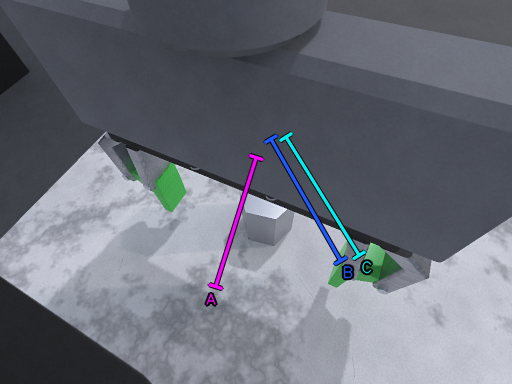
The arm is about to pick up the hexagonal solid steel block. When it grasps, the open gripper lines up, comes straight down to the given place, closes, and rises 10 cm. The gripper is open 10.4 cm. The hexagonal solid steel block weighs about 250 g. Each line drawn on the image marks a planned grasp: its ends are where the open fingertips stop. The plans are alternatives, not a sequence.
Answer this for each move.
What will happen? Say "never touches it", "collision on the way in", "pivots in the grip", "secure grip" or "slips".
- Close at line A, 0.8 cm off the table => slips
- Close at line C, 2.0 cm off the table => never touches it
